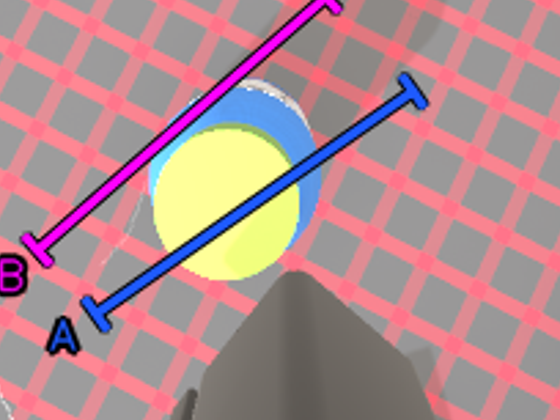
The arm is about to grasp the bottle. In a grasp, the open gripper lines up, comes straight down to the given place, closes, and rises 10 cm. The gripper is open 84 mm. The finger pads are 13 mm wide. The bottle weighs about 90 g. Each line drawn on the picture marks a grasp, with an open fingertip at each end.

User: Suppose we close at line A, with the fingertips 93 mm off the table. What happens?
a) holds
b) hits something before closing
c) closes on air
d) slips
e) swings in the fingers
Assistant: a
